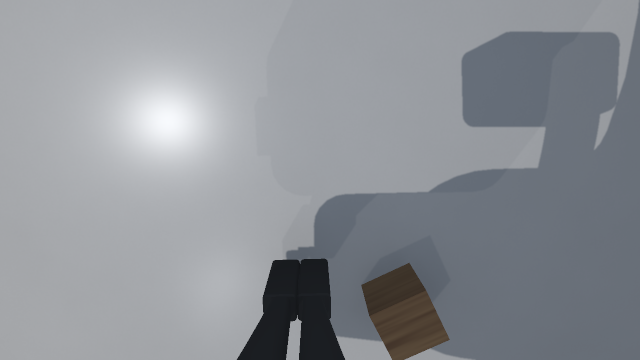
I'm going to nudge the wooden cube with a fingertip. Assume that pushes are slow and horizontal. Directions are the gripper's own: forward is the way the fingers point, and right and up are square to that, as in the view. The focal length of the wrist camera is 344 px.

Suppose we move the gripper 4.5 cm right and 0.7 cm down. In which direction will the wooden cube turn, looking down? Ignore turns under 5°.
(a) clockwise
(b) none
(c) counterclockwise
a

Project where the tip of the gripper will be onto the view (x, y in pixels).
(418, 285)

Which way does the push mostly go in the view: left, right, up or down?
right

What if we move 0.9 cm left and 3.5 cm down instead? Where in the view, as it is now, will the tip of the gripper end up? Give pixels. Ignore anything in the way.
(280, 354)
